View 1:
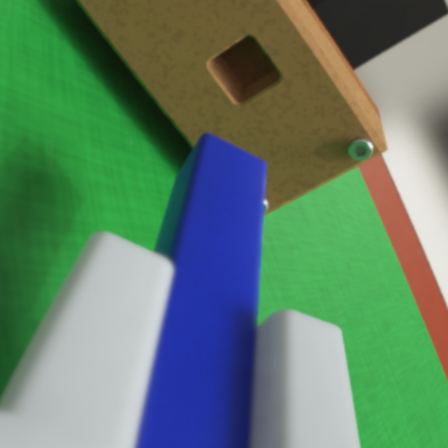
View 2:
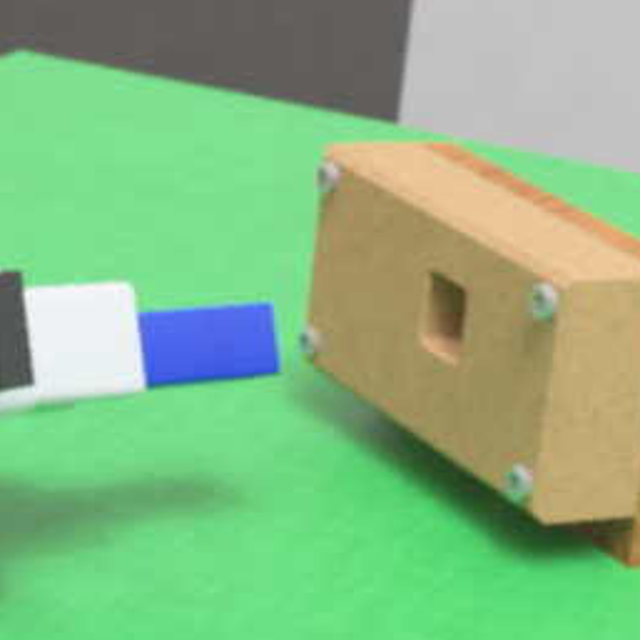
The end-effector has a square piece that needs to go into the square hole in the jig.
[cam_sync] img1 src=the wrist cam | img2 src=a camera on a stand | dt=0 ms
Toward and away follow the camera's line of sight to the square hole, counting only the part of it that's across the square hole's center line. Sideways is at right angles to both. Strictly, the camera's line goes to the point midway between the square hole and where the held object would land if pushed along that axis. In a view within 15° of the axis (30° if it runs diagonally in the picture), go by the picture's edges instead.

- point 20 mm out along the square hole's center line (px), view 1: (229, 103)
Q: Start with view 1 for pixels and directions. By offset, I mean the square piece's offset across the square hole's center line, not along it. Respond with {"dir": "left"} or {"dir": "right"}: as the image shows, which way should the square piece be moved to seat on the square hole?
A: {"dir": "left"}
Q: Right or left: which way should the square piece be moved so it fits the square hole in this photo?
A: left
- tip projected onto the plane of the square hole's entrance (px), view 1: (250, 89)
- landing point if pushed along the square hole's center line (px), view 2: (455, 332)
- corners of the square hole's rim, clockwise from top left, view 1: (205, 64), (250, 34), (282, 78), (238, 106)
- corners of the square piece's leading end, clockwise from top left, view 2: (233, 309), (272, 301), (281, 374), (241, 381)
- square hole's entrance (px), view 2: (443, 316)
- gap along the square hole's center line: 39.7 mm
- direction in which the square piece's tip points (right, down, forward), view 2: [0.80, -0.10, 0.60]
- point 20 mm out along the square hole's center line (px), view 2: (345, 320)
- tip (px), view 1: (220, 172)
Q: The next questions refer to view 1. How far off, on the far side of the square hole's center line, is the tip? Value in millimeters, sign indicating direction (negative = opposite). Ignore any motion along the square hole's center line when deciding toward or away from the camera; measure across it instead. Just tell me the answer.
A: 3.8
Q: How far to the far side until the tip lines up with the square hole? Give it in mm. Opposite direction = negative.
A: -3.8
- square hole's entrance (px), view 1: (244, 71)
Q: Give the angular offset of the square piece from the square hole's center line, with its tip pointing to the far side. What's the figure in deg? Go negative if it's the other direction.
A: -3
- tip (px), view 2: (257, 341)
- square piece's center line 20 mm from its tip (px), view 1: (204, 256)
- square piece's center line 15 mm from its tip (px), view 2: (182, 348)
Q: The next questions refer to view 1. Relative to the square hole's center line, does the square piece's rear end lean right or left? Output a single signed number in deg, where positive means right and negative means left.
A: 5
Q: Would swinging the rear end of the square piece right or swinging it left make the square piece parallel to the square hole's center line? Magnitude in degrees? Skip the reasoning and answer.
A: 5 deg left
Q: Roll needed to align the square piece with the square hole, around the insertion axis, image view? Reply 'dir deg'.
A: cw 24
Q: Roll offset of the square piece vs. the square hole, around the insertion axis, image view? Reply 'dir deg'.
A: ccw 24
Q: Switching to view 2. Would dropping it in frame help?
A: No
